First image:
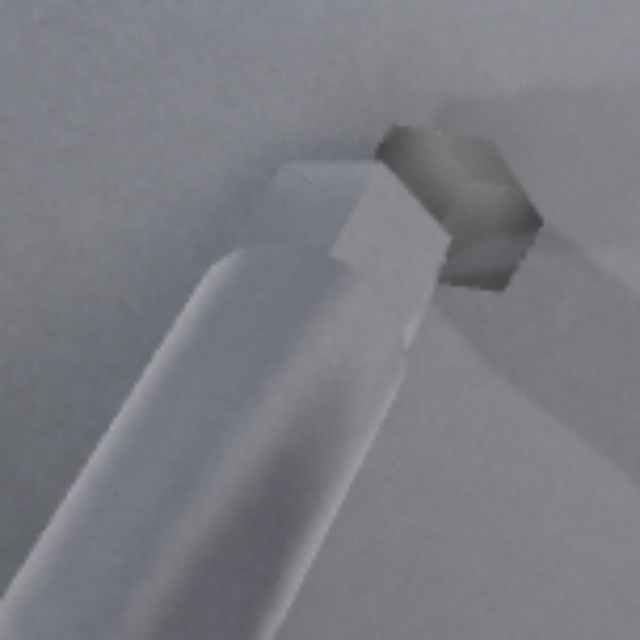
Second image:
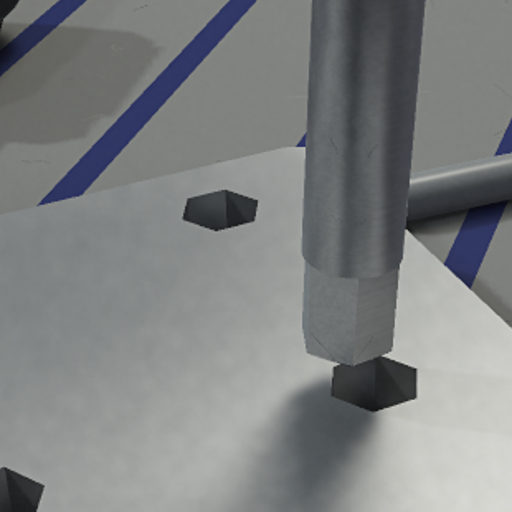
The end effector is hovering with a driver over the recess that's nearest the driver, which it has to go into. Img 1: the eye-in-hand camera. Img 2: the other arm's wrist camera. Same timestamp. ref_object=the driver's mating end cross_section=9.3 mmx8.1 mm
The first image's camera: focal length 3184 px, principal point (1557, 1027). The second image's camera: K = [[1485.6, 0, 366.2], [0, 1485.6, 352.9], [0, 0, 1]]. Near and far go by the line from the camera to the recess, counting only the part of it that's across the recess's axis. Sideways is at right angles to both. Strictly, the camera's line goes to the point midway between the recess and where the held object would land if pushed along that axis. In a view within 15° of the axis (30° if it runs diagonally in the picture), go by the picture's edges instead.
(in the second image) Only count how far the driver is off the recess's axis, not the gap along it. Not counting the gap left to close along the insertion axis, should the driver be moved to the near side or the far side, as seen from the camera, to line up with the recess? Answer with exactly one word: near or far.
far

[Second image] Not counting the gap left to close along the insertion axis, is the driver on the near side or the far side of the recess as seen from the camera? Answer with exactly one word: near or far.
near

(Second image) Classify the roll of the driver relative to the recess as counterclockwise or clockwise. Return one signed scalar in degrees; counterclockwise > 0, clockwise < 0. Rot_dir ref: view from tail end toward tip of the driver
+9

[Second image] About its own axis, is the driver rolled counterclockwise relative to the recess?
yes

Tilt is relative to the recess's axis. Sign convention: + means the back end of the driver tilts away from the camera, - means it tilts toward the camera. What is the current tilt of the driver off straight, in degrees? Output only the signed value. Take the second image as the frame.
+2

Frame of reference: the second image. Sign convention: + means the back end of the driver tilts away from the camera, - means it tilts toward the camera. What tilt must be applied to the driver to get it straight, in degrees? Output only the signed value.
-2

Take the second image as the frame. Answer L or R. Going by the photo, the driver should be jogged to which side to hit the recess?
R

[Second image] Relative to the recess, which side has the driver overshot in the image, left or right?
Left

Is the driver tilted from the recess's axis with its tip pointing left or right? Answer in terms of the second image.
left
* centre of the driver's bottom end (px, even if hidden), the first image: (357, 235)
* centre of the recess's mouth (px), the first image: (447, 210)
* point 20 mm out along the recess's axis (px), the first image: (315, 410)
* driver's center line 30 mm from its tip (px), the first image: (167, 574)
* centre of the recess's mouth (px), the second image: (374, 382)
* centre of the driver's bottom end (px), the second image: (346, 343)
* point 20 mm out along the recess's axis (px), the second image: (377, 203)
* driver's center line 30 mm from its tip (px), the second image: (365, 45)
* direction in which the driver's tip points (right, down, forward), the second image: [-0.06, 0.83, 0.56]
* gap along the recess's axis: 5.1 mm
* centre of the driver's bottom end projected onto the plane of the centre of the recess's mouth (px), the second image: (346, 386)
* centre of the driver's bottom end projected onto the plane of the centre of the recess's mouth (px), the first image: (390, 188)
